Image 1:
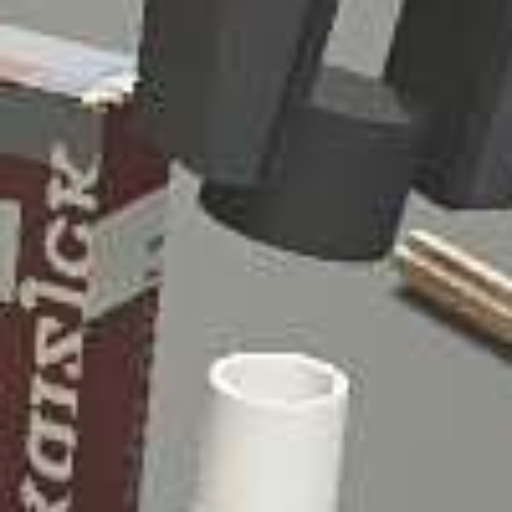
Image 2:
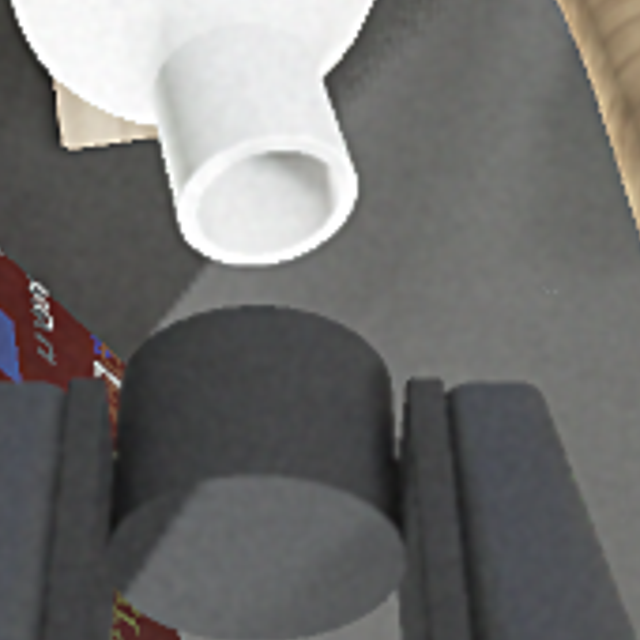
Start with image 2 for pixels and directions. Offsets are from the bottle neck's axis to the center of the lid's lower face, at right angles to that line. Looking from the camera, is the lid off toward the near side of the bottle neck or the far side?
Far side
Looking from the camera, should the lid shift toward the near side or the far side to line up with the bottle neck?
Near side
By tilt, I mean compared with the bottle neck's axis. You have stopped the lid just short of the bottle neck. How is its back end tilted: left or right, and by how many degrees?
Left, 11°
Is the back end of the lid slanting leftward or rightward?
It slants leftward.
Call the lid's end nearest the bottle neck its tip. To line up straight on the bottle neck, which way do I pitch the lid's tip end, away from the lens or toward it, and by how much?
Toward the lens, 4°
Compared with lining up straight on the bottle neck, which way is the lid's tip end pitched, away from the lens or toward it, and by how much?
Away from the lens, 4°
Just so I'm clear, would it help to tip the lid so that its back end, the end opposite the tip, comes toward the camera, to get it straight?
No
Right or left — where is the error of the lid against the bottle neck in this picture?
Left
